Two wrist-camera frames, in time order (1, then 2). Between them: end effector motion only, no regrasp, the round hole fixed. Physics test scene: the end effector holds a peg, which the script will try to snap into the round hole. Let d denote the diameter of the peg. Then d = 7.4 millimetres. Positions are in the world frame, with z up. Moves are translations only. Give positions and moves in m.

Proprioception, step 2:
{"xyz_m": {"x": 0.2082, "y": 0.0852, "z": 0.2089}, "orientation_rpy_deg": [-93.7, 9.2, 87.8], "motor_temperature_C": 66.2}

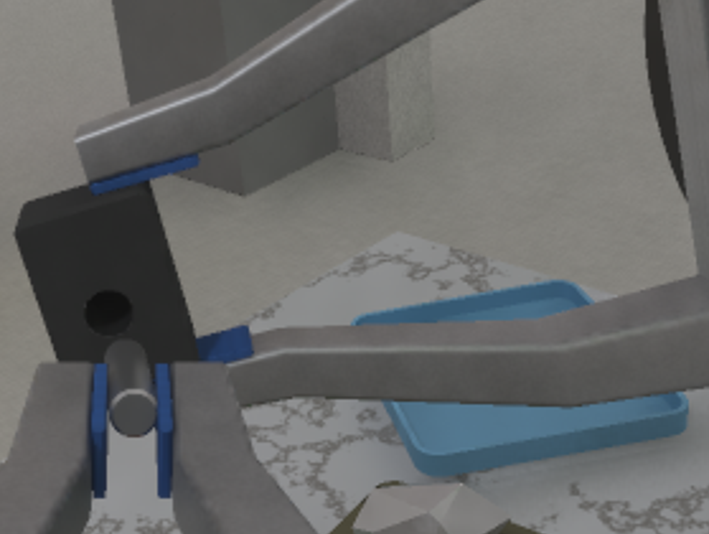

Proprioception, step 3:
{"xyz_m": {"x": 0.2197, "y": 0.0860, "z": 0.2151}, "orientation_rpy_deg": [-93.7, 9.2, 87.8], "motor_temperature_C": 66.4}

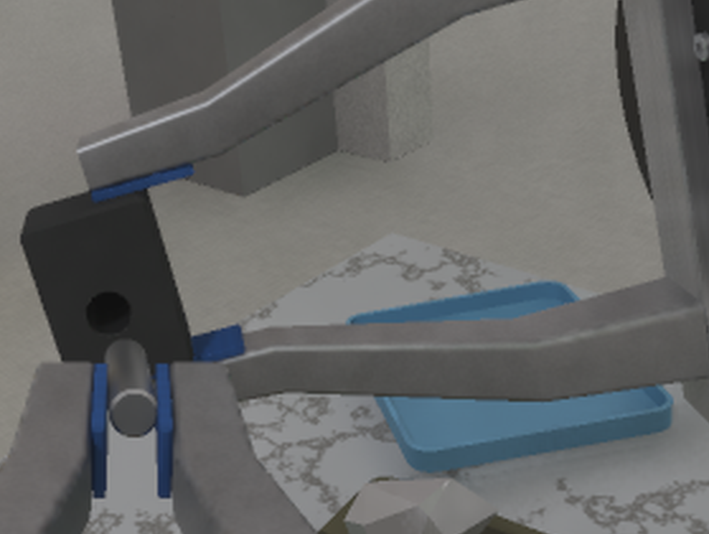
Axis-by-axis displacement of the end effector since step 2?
{"x": 0.0115, "y": 0.0008, "z": 0.0062}
